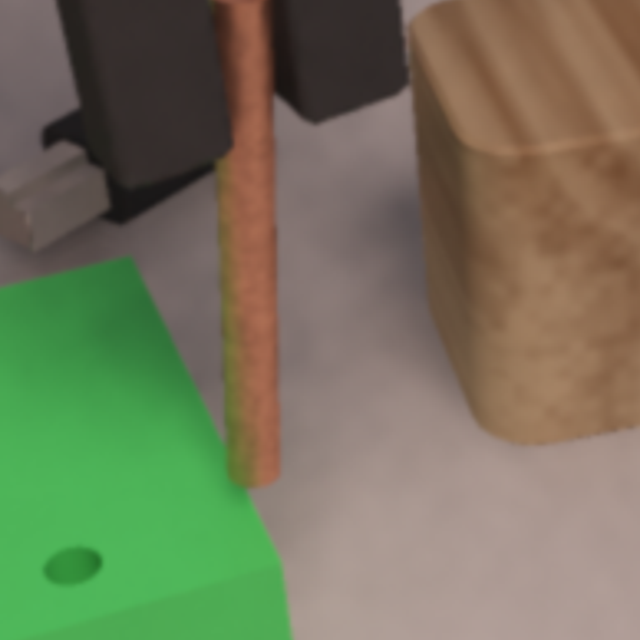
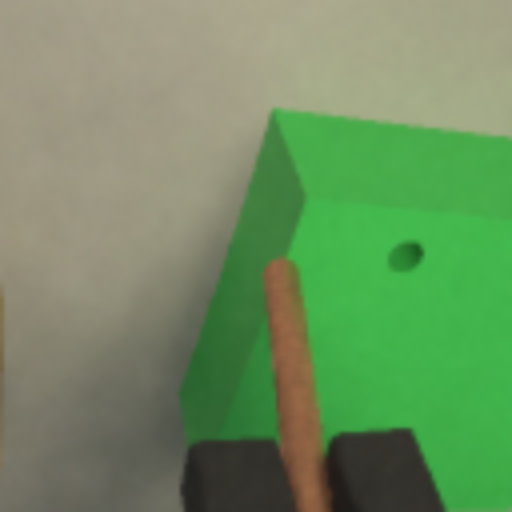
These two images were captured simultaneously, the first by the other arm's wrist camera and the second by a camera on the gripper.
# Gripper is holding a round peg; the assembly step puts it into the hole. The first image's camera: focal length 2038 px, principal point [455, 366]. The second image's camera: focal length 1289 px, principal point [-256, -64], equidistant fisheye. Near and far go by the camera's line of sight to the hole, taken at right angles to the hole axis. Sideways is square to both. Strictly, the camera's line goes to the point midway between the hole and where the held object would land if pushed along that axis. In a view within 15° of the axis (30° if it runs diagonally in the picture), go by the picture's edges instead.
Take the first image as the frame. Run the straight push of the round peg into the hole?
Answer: No. Tilt the round peg's tail end 6 deg left, pivoting on its tip. Move the round peg 19 mm left and 6 mm to the near side. Then slide it straight in.
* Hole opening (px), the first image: [72, 565]
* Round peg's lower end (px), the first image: [253, 471]
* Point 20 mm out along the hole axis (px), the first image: [37, 405]
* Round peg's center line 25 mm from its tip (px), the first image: [248, 260]
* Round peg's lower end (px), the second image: [281, 273]
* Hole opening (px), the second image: [405, 257]
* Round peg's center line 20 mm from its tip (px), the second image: [292, 360]
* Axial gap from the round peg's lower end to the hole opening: 2 mm
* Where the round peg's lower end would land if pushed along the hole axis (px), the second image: [278, 264]
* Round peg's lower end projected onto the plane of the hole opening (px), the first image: [256, 489]

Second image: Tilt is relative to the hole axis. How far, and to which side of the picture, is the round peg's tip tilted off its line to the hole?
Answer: 5° to the right
